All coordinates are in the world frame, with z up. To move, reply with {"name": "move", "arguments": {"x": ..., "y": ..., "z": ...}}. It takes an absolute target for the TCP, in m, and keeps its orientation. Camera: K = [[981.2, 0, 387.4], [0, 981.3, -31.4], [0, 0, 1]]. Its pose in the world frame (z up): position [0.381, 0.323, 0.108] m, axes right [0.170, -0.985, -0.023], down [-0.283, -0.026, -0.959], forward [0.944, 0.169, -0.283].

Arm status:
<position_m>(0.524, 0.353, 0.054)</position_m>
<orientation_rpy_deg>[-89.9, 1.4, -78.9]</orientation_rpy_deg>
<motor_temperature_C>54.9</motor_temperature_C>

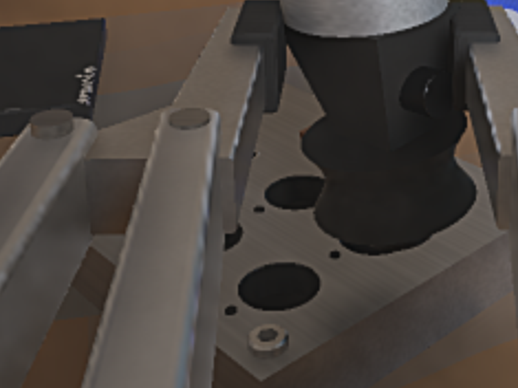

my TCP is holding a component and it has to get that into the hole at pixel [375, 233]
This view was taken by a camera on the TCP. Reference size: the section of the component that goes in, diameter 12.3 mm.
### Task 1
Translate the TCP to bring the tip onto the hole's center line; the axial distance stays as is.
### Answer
{"name": "move", "arguments": {"x": 0.536, "y": 0.360, "z": 0.054}}

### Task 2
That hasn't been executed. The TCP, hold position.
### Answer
{"name": "move", "arguments": {"x": 0.524, "y": 0.353, "z": 0.054}}
